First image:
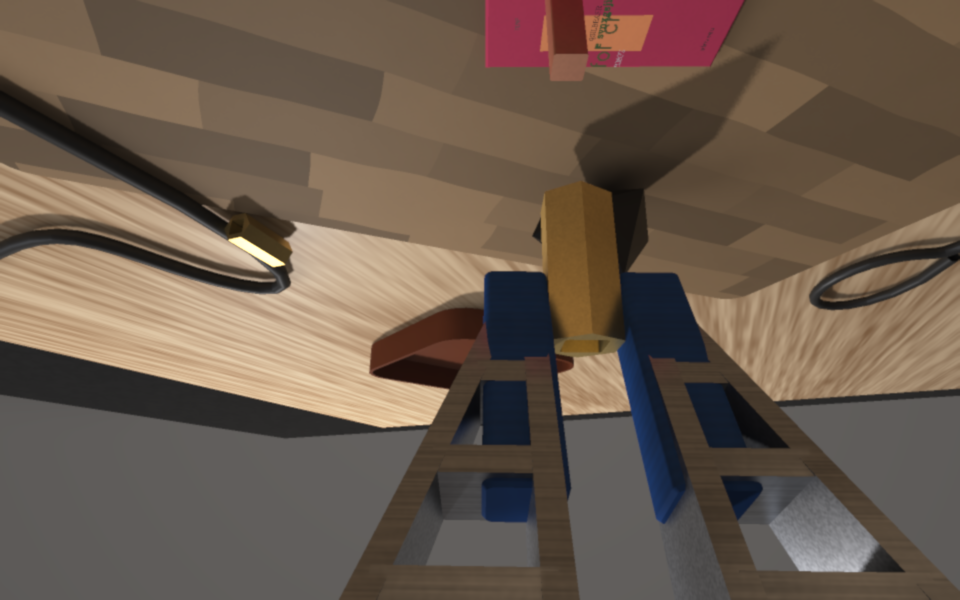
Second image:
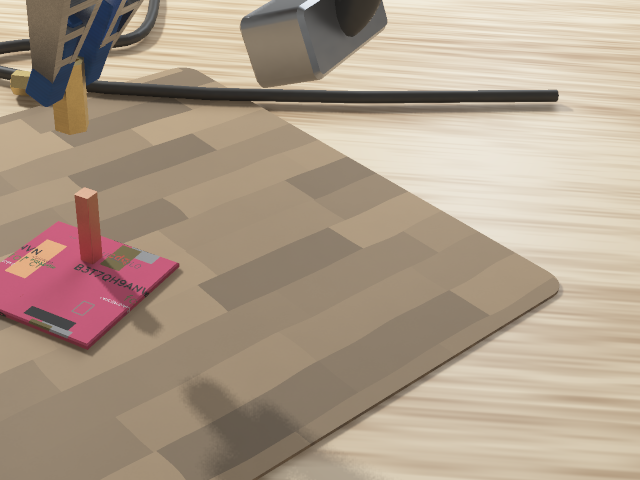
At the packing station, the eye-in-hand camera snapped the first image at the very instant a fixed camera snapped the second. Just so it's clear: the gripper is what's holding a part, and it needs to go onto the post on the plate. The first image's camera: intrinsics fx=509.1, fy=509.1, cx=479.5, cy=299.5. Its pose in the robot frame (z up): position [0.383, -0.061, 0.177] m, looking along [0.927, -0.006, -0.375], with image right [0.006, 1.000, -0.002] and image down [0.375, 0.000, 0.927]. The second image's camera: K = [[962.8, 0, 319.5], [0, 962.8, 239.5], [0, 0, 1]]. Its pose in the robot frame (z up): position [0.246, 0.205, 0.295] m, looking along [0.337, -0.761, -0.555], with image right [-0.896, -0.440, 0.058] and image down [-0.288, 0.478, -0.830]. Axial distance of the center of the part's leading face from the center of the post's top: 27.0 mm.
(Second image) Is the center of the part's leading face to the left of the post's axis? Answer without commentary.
Yes
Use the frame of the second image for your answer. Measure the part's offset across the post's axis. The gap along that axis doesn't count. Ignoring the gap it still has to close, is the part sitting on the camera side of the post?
No
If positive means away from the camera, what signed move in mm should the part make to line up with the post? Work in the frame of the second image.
-2 mm
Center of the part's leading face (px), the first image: (574, 201)
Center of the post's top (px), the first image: (568, 67)
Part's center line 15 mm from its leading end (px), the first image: (579, 279)
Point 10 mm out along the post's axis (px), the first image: (572, 109)
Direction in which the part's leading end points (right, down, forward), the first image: [0.01, -0.93, 0.37]
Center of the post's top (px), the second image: (85, 193)
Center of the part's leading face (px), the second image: (72, 127)
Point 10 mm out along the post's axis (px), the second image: (83, 170)
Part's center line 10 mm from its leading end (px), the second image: (70, 102)
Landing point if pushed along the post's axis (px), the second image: (78, 190)
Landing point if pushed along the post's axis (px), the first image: (565, 82)
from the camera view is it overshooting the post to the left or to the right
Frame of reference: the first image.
to the left
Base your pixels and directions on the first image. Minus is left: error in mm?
-1 mm
